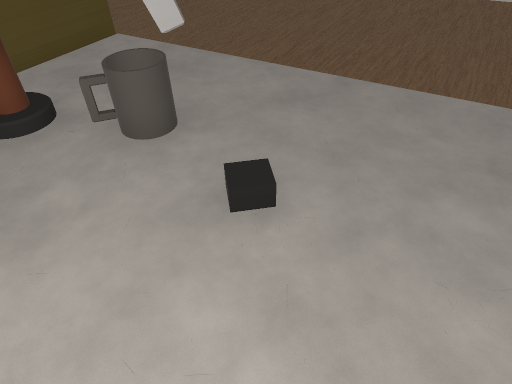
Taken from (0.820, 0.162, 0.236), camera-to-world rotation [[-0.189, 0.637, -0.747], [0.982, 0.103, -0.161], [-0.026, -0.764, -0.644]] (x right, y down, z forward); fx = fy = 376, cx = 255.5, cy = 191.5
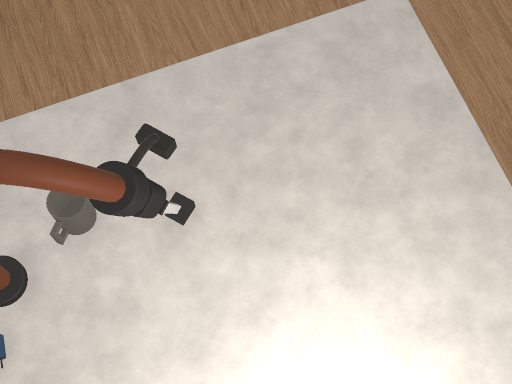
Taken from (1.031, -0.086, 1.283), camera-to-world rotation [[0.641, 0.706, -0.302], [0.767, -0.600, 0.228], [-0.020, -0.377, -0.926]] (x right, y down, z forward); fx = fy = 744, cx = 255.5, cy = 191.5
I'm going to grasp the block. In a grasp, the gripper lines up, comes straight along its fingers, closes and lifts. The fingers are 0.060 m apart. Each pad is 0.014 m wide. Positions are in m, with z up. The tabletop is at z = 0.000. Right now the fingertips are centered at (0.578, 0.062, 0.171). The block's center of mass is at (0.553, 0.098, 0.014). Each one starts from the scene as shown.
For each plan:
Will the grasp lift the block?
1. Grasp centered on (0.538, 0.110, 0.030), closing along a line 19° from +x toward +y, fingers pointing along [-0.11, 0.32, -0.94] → No
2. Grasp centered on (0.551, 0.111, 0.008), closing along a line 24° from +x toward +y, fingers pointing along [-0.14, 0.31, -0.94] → Yes
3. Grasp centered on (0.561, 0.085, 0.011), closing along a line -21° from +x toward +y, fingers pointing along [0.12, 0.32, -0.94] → No
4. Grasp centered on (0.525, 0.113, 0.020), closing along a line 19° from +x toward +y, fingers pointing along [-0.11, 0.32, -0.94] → No
